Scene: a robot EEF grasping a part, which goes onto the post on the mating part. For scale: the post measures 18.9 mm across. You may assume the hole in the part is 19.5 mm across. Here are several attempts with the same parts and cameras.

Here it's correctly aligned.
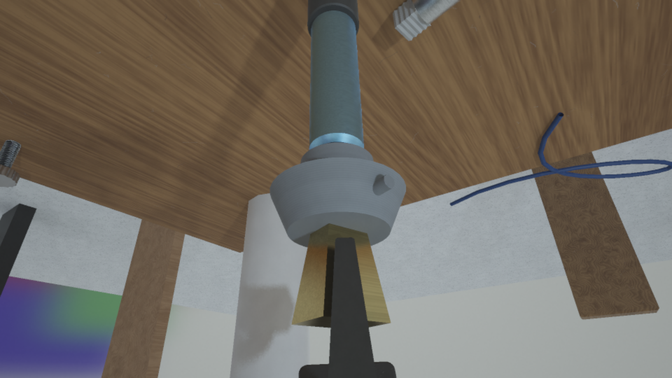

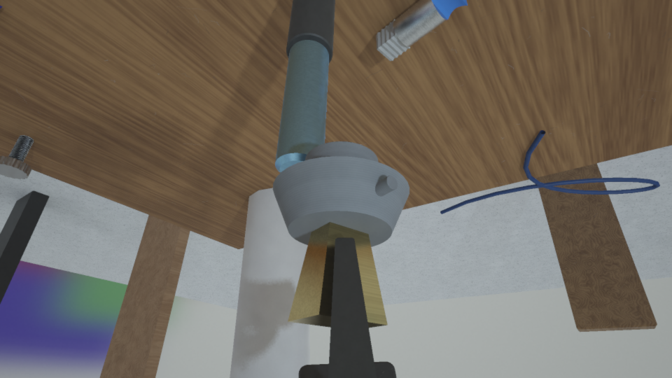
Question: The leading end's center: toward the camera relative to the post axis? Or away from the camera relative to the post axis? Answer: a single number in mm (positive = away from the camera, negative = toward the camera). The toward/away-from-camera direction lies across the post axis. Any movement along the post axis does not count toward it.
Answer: -18.8
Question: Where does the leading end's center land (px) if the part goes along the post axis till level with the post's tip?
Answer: (342, 145)

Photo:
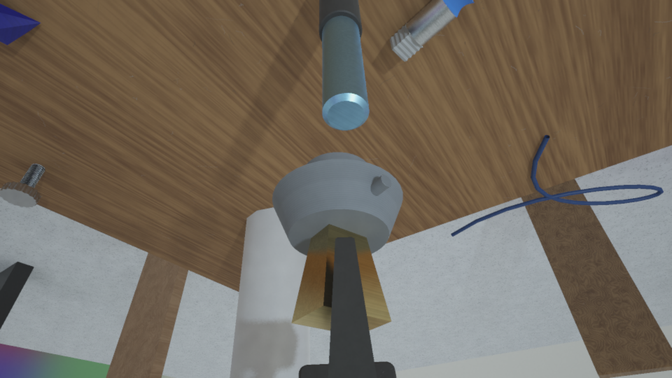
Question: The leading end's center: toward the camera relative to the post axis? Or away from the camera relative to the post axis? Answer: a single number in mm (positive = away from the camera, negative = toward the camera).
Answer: 2.7
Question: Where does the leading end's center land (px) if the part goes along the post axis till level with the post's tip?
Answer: (334, 121)

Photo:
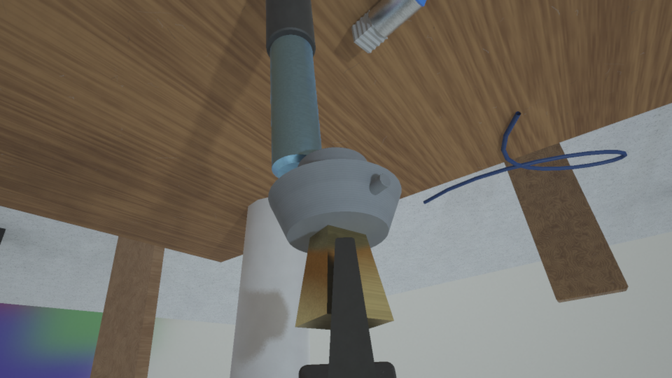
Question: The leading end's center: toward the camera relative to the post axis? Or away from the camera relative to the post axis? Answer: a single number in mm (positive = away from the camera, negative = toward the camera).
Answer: -6.7
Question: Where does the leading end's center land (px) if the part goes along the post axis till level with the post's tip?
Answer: (331, 160)

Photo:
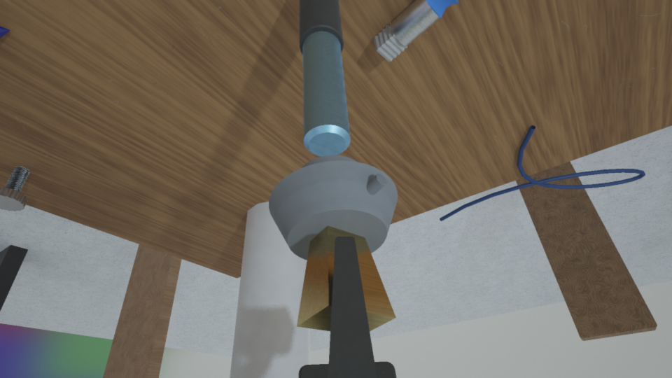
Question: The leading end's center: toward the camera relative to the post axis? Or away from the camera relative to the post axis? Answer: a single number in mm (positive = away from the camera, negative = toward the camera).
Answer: -4.9
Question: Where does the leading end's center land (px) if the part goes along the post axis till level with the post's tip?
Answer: (328, 136)
